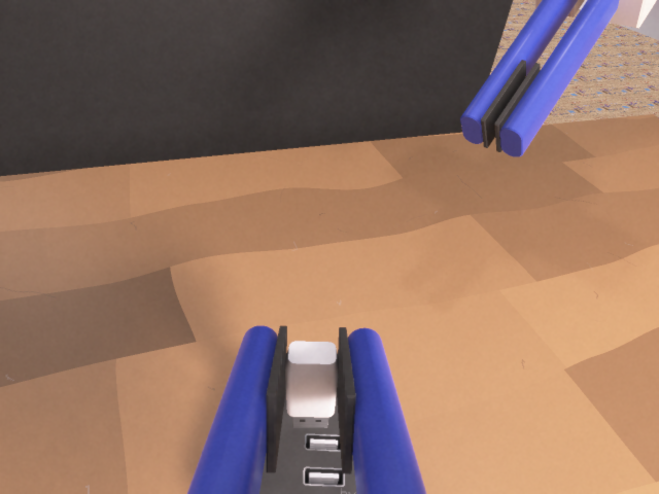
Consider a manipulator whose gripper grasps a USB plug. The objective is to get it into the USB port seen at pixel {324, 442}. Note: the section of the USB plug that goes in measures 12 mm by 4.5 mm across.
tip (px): (310, 421)
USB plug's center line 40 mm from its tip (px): (312, 360)
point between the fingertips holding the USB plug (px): (312, 357)
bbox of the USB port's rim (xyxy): [305, 435, 342, 450]
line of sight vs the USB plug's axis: 24°
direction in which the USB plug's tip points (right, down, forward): [-0.04, 0.70, 0.71]
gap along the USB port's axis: 7 mm
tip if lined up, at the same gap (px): (326, 431)
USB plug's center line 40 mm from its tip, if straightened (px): (319, 341)
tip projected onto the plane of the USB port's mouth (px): (309, 433)
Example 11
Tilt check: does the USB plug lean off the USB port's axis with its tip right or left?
right
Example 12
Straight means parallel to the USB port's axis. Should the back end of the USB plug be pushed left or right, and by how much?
Right, 2°
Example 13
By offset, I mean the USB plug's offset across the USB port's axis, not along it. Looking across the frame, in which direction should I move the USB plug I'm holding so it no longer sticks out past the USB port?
To the right.
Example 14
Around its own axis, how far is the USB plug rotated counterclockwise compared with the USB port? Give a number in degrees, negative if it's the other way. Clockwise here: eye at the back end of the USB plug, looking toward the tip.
0
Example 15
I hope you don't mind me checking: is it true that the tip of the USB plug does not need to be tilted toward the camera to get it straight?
No
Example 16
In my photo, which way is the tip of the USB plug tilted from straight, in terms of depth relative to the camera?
Away from the camera
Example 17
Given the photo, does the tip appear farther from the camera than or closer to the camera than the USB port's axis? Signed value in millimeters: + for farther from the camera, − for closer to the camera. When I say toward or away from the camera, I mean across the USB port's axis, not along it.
3
